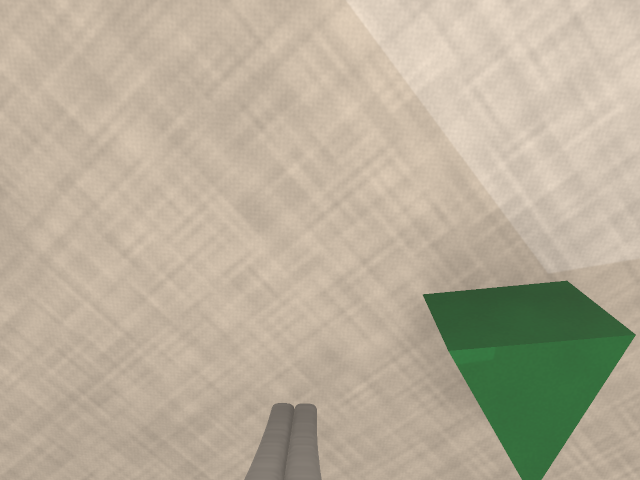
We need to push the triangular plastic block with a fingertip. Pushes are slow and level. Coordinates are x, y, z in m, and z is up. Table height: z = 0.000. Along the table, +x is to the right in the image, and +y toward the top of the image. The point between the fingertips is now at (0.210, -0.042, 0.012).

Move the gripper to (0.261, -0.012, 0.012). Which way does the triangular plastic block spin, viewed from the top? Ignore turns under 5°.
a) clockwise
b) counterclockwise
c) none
a
